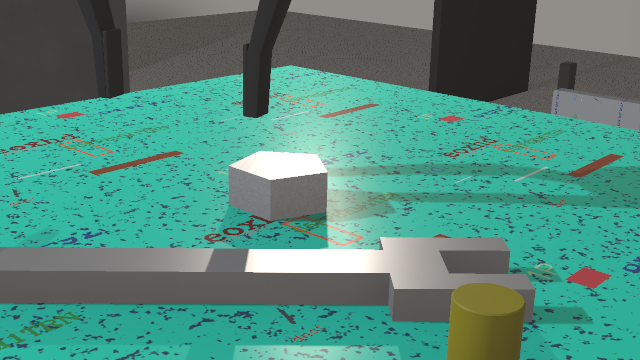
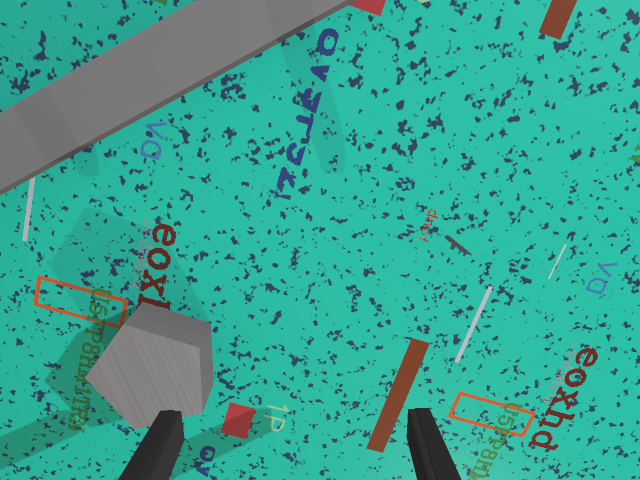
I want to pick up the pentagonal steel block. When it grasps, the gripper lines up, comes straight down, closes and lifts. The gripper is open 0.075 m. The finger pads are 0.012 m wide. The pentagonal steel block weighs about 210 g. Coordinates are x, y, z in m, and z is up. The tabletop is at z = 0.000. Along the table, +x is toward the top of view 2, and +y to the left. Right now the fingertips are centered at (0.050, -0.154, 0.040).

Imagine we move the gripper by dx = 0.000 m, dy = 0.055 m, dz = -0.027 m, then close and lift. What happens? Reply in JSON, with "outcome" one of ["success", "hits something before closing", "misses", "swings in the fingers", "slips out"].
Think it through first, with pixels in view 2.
Open fingertips: (62, 378) and (254, 376)
Their height above the table: 0.013 m
Way in: clear.
The fingers overlap it by 0.006 m from their tips.
Width at the pads: 0.043 m
Once gripped, the pads press on it head-on.
Weight: about 210 g
Center of mass: (157, 365), 0.003 m horizontally from the middle of where it's gripped
The pads can hold that.
Answer: {"outcome": "success"}
